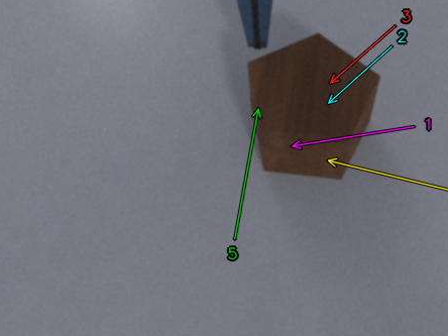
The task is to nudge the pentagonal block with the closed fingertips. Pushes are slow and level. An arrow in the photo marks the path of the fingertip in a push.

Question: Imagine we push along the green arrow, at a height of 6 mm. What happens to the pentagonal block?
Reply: It slides, and turns clockwise by about 45° (seen from above).
